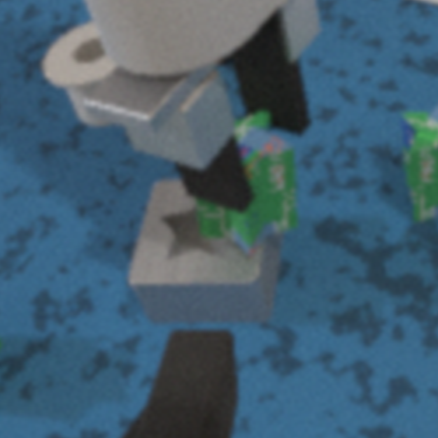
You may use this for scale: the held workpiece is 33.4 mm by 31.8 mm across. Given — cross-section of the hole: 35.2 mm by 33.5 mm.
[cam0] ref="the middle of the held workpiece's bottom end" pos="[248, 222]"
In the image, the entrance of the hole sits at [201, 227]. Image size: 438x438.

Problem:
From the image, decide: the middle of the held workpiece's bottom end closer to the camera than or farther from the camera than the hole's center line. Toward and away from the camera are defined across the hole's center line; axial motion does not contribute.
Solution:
Closer
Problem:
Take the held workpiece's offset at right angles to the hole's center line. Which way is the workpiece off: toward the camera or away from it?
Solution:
Toward the camera, 8.2 mm.
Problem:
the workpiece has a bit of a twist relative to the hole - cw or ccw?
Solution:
cw
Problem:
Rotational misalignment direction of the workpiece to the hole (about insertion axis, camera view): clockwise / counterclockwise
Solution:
clockwise
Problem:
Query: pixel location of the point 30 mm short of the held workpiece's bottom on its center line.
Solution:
[242, 160]
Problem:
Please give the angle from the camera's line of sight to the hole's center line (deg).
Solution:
43°
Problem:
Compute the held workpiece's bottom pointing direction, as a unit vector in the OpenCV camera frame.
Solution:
[-0.02, 0.55, 0.83]
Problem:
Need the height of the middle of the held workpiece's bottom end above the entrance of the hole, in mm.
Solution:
2.9 mm
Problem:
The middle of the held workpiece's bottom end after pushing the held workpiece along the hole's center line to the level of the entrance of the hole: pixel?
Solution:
[250, 228]
